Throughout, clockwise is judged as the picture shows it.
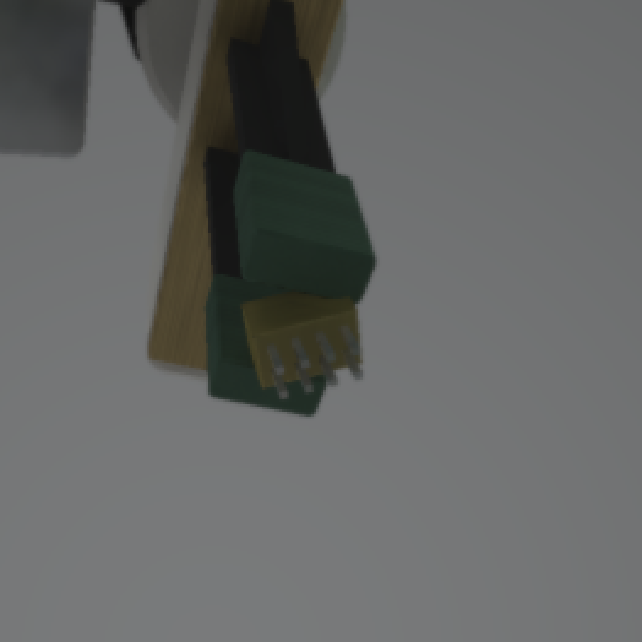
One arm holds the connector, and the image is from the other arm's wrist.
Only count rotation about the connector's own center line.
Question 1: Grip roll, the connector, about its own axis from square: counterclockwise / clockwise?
counterclockwise
